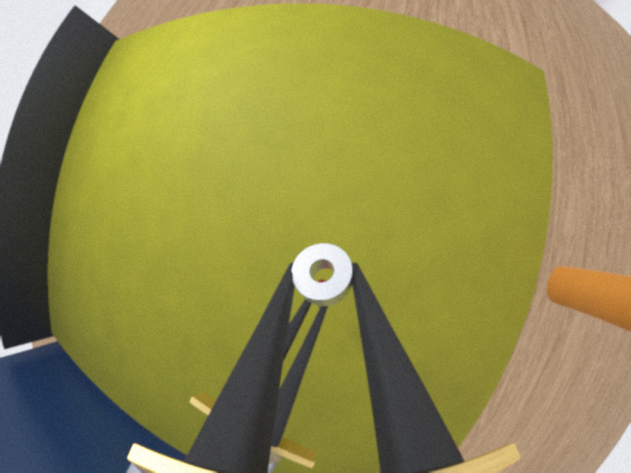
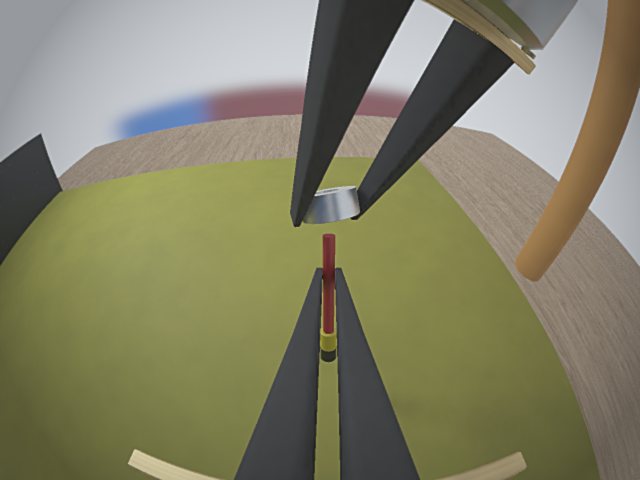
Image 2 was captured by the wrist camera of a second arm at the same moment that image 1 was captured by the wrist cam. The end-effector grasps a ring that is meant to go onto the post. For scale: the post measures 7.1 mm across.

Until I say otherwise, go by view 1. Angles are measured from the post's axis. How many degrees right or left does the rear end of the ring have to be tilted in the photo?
8.0° right.
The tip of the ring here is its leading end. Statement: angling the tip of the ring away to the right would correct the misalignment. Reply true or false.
false
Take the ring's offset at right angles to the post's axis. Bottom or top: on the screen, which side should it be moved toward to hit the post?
bottom
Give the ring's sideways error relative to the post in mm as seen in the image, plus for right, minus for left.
+1.8 mm
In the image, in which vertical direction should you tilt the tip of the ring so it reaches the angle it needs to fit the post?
Up
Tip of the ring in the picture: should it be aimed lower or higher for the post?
higher
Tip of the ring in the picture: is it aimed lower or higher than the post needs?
lower
